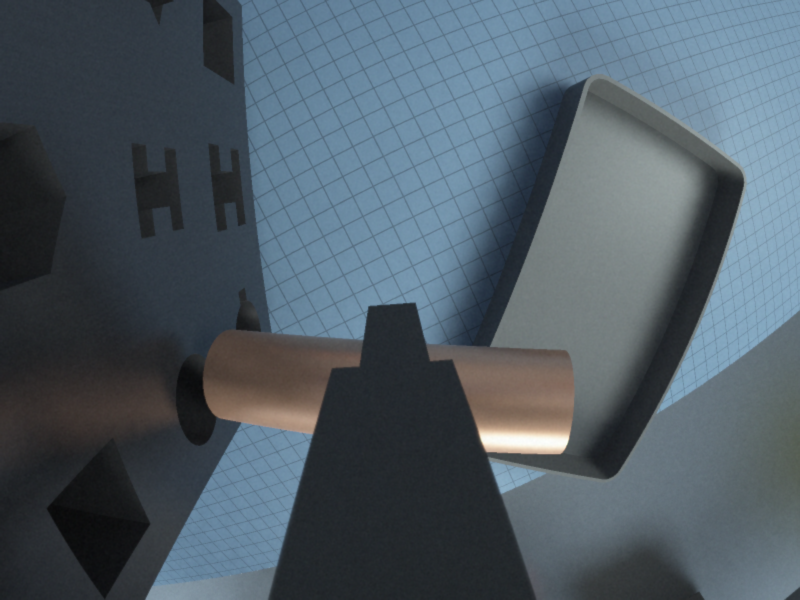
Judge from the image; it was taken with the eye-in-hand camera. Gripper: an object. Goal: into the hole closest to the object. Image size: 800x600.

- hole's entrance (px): (198, 399)
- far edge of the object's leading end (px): (250, 375)
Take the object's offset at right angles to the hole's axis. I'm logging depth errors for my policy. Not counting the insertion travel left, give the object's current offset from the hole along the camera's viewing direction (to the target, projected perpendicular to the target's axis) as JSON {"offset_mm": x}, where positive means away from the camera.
{"offset_mm": 3.6}
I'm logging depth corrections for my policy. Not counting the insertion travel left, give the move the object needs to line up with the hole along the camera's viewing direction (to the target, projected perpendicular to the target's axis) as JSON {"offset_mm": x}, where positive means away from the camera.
{"offset_mm": -3.6}
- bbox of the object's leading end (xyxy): [203, 329, 251, 418]
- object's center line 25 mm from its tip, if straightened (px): (303, 371)
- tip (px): (229, 374)
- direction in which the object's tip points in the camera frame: [-0.98, -0.04, 0.20]
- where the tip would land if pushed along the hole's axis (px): (202, 375)
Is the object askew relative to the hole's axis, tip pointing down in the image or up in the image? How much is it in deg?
9° up
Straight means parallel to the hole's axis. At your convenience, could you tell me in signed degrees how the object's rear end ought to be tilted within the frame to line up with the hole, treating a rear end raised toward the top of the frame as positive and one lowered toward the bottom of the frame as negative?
+9°
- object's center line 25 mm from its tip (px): (299, 383)
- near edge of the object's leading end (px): (203, 372)
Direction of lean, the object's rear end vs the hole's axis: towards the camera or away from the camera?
towards
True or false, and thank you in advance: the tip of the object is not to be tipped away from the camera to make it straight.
True
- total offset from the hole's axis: 8.8 mm
